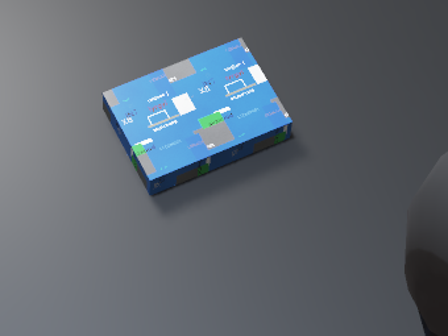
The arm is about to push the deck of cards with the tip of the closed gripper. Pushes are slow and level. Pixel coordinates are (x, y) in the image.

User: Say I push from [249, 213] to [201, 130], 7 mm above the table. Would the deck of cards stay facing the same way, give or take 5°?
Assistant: Yes.

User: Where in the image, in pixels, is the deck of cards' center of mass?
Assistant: [196, 115]

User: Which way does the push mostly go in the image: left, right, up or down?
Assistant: up
